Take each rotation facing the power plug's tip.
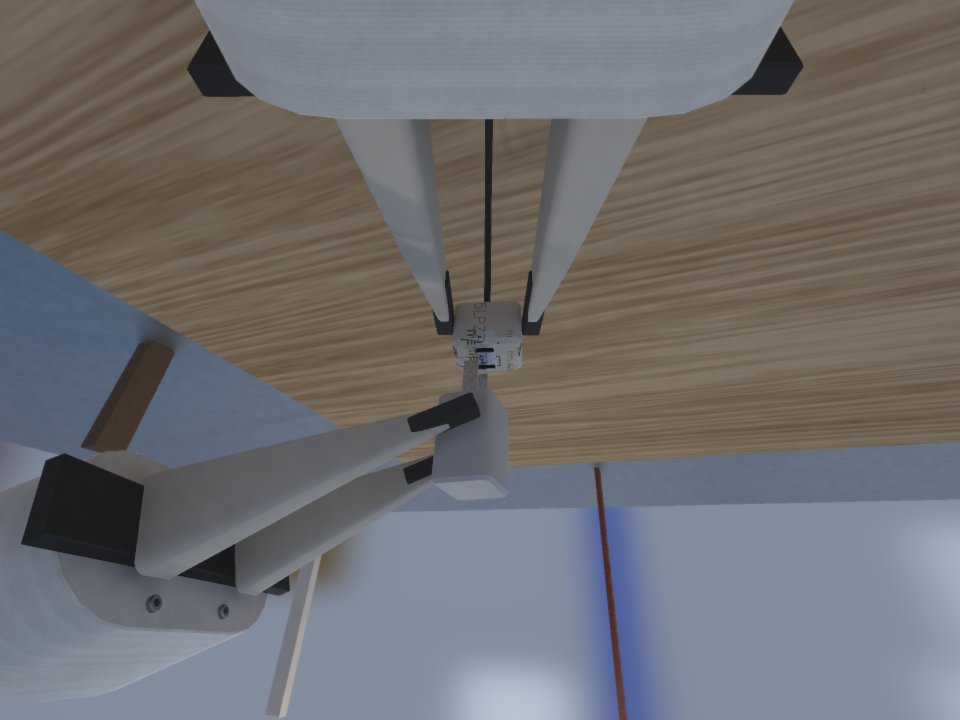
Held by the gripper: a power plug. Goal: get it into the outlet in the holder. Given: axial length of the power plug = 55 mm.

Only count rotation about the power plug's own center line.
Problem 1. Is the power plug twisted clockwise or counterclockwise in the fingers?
clockwise

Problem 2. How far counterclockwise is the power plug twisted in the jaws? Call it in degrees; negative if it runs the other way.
-13
